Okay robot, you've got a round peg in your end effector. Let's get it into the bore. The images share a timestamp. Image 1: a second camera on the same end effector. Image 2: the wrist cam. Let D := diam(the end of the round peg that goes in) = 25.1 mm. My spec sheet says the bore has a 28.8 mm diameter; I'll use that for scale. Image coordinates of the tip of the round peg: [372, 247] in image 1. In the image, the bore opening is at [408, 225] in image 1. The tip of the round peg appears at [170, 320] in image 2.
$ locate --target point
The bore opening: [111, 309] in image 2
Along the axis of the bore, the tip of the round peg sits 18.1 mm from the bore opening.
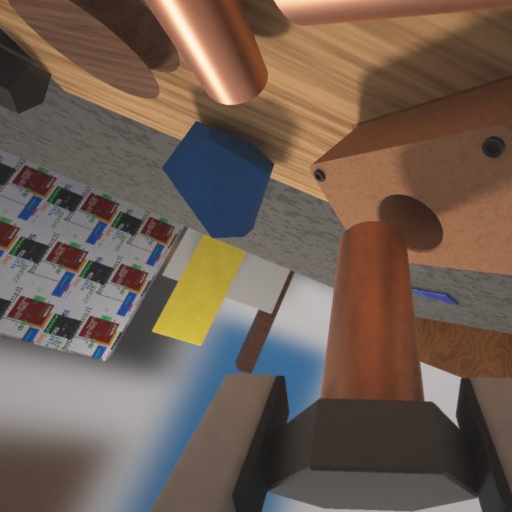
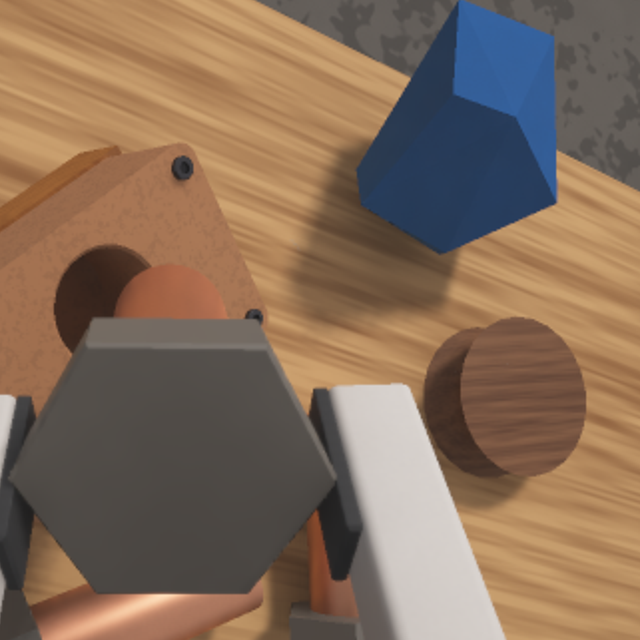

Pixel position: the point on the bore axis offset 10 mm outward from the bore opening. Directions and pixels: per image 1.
[396, 241]

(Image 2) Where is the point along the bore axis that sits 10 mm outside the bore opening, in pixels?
[131, 313]

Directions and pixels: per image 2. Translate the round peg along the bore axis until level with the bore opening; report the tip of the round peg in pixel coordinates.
[131, 313]

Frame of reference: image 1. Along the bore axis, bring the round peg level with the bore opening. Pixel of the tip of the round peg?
[396, 217]

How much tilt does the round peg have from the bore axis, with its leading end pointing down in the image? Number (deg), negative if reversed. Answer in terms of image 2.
-16

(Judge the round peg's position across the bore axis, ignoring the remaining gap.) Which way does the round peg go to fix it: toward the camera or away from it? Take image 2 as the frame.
Toward the camera, 6 mm.

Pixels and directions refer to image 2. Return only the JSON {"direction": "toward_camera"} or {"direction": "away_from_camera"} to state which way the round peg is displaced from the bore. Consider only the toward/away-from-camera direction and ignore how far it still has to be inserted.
{"direction": "away_from_camera"}

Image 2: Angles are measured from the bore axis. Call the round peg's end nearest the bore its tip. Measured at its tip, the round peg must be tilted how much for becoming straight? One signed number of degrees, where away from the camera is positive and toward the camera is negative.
-29°

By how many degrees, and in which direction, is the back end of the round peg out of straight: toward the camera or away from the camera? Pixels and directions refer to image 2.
29°, toward the camera
